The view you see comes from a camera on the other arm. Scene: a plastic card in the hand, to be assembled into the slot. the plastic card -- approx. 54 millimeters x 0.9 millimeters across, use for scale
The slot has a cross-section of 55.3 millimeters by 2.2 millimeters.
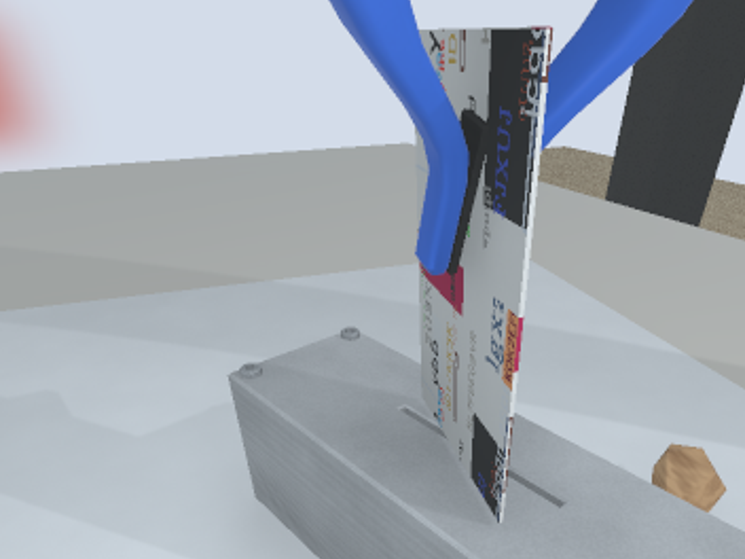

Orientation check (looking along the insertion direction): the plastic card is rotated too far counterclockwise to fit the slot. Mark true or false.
False
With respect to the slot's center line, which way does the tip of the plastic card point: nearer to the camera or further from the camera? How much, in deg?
further, 1°
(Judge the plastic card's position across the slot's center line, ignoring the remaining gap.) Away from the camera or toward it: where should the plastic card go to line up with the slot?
Away from it
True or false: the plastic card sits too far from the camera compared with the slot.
False
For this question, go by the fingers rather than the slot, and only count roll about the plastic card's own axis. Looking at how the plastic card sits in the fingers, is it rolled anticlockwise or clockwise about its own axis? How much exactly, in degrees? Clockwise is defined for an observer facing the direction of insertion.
clockwise, 12°
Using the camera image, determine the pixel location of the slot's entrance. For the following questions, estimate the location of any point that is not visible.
[473, 449]
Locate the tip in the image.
[456, 450]
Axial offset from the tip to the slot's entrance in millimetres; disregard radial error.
1.4 mm
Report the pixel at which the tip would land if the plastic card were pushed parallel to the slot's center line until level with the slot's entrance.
[456, 455]
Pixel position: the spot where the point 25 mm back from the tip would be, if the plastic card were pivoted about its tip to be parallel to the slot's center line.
[462, 365]
